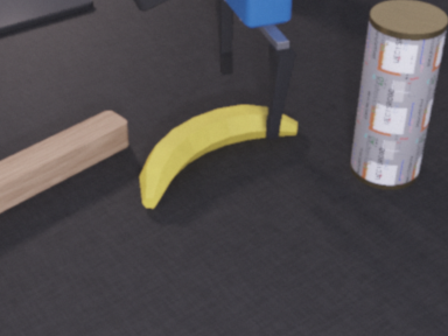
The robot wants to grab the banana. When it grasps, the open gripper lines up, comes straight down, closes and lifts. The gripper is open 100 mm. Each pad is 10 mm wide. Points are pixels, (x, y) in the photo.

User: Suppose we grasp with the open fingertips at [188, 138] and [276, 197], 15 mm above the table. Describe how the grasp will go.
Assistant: A finger hits the banana on the way in.
